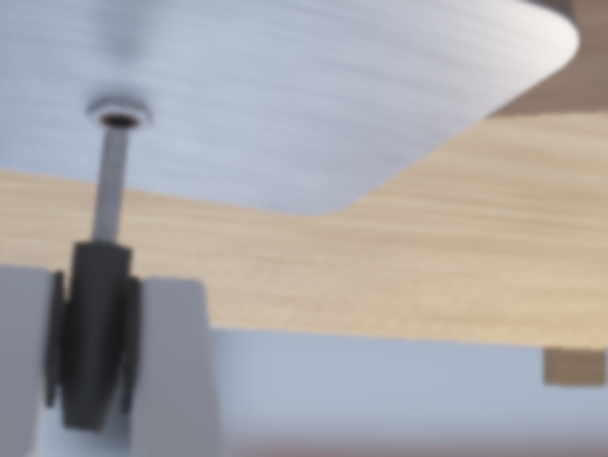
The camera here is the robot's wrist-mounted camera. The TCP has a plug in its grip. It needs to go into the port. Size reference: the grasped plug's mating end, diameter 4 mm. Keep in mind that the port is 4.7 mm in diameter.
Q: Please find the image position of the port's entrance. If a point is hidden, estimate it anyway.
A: (119, 121)
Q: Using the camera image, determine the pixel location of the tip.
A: (117, 131)
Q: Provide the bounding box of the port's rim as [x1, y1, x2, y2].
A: [104, 114, 134, 127]
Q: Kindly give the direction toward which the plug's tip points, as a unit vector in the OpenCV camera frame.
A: [0.11, -0.98, 0.16]
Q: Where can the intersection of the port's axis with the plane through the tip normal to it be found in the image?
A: (117, 145)
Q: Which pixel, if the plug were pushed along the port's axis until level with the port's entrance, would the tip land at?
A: (119, 106)
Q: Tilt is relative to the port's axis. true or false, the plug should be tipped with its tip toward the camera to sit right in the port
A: false
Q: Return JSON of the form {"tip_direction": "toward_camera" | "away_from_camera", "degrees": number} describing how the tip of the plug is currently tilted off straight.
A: {"tip_direction": "toward_camera", "degrees": 5.3}
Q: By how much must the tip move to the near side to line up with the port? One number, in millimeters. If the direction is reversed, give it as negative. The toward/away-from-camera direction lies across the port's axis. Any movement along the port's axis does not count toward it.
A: -5
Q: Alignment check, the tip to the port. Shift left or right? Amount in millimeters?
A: 0 mm
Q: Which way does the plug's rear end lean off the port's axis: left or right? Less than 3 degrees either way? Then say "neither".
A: neither
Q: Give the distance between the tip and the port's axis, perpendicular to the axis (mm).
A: 5 mm
